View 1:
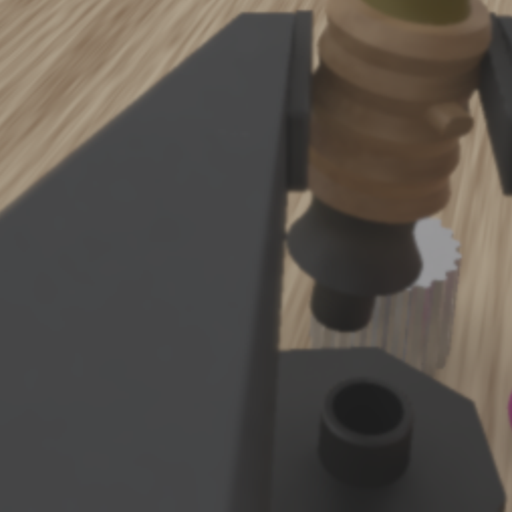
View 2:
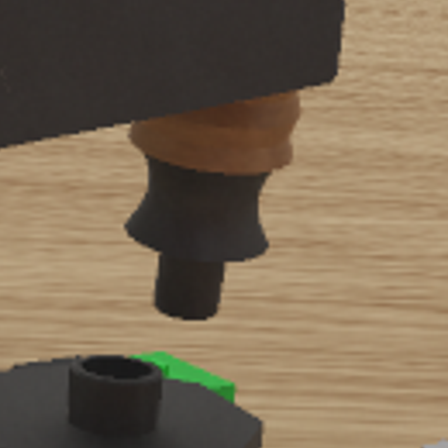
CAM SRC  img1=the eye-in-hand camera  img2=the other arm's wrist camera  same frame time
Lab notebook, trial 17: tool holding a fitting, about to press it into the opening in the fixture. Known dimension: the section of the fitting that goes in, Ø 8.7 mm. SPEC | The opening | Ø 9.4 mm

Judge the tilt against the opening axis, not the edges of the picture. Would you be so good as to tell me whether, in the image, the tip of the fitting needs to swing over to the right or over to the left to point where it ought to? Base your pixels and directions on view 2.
It needs to swing 3° over to the right.
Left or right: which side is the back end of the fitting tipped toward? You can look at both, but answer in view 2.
Right
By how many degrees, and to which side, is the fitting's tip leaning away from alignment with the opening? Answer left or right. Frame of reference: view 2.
3 degrees, left
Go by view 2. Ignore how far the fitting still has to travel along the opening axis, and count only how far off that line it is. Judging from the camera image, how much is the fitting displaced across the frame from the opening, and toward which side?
8.0 mm toward the right
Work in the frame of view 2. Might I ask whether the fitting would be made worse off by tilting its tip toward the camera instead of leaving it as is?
No
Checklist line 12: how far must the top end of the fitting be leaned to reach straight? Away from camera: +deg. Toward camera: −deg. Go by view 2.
7°
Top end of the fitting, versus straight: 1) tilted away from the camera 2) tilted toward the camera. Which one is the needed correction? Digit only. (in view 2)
1
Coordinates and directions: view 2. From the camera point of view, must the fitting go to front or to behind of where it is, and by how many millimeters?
To front, 7.8 mm
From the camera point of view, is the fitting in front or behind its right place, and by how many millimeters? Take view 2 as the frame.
Behind, 7.8 mm
